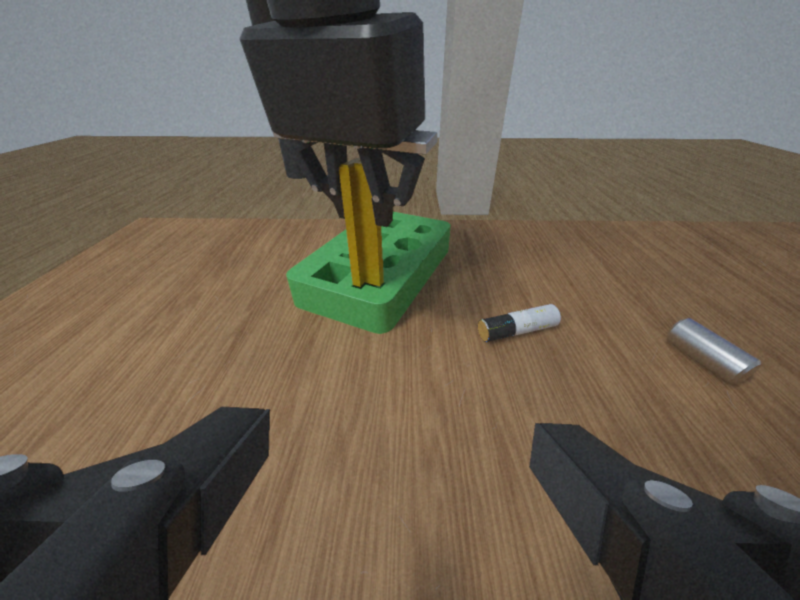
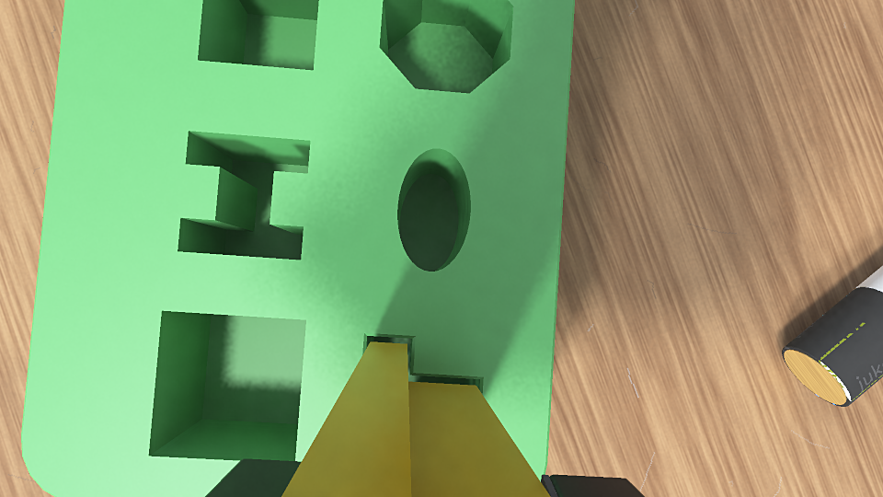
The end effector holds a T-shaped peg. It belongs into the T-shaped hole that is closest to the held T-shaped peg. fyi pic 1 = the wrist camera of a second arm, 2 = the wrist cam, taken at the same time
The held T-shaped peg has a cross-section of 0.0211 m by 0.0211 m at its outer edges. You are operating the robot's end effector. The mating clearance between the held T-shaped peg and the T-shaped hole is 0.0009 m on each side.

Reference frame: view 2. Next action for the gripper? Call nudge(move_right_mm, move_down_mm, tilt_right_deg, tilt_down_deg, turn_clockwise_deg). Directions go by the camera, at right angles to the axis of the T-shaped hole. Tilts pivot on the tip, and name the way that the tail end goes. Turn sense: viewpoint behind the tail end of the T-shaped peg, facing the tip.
nudge(0.1, 0.0, 0, 0, 0)
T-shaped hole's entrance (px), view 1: [370, 282]
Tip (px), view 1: [370, 282]
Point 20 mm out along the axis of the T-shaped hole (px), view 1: [368, 261]
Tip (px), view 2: [420, 398]
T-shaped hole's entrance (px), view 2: [421, 398]
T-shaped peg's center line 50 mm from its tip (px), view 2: [432, 489]
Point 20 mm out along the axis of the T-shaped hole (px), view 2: [423, 423]
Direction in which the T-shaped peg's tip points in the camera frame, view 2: [-0.06, 0.05, 1.00]
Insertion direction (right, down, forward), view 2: [-0.06, 0.04, 1.00]
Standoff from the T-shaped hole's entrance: 0.2 mm
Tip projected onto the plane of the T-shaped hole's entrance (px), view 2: [420, 398]
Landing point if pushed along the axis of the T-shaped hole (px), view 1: [370, 282]
